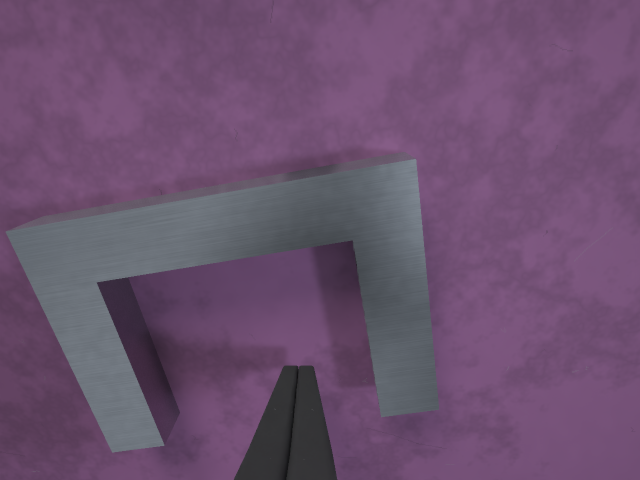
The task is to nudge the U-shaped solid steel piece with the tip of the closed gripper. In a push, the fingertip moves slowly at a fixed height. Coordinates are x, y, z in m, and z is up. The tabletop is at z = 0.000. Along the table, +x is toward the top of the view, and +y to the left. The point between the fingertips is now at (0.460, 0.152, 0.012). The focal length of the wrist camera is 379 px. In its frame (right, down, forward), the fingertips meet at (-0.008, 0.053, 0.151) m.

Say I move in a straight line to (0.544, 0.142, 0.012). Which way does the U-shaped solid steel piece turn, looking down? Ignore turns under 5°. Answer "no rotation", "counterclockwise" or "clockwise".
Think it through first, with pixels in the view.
The push goes from (298, 374) to (325, 161).
In the view, it goes mostly up.
The center of mass is at (237, 287). Projected to the push's height, it's at (236, 291).
The push's line passes right of the center of mass.
Pushing up, right of the center of mass, turns it counterclockwise.
Answer: counterclockwise

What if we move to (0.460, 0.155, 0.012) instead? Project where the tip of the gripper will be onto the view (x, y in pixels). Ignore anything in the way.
(292, 374)
